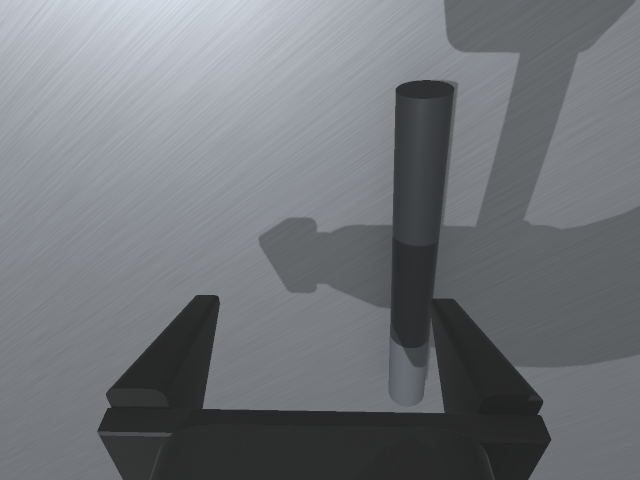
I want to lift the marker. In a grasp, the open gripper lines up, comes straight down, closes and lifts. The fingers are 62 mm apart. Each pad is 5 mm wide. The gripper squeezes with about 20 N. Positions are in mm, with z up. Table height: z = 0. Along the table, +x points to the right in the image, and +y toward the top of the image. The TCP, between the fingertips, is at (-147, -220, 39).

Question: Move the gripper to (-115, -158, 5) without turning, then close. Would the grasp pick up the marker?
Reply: No
